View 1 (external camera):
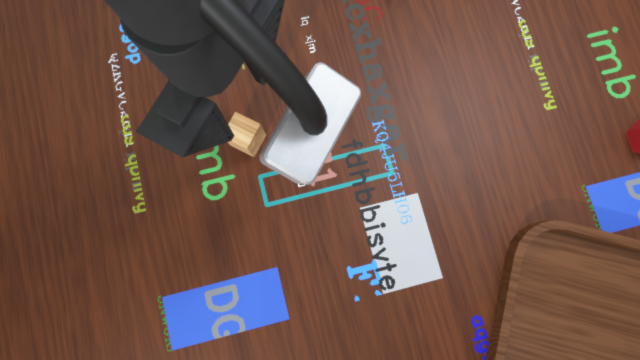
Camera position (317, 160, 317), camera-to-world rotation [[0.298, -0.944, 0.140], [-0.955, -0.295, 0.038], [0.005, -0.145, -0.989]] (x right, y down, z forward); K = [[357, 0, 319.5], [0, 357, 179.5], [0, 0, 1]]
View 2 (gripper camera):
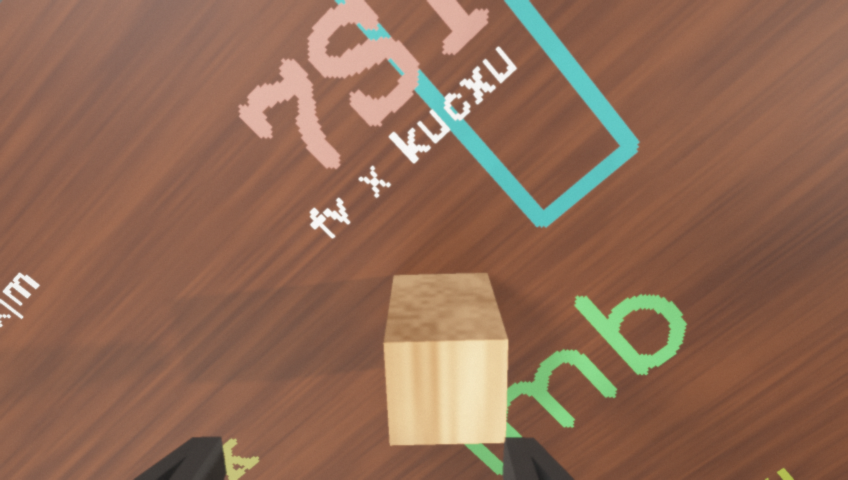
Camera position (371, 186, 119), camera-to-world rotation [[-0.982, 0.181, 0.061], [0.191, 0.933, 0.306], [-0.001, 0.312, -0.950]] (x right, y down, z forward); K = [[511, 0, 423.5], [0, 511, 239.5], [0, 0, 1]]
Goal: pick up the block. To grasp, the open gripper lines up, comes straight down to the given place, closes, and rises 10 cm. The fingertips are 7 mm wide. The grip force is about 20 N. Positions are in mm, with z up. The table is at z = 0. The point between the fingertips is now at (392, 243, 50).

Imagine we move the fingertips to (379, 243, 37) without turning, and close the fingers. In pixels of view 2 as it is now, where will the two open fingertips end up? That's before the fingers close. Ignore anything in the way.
(316, 397) and (562, 397)

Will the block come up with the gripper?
No

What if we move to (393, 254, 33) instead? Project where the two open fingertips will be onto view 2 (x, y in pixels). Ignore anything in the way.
(266, 440) and (493, 440)
